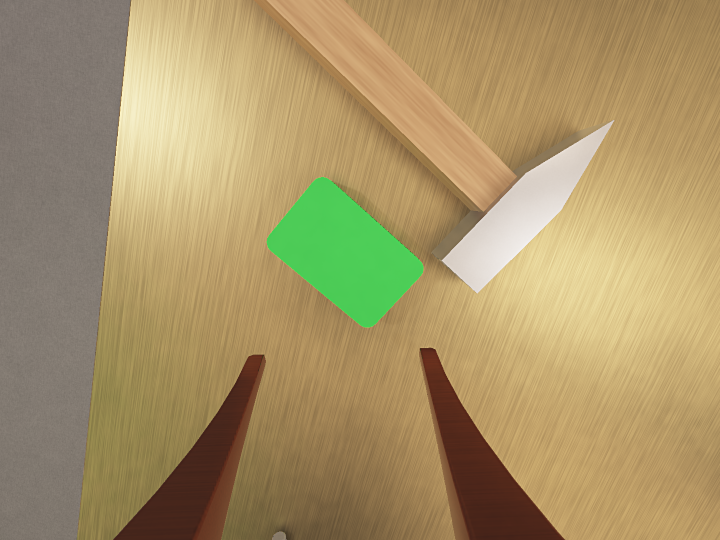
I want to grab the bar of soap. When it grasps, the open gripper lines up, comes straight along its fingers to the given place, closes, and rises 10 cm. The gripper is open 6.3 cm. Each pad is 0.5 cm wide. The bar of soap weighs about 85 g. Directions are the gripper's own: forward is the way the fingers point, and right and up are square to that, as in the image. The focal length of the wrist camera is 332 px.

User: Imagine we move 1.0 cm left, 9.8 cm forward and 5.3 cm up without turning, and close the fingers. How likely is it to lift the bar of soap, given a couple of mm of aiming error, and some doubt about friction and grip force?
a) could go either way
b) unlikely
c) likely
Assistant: b
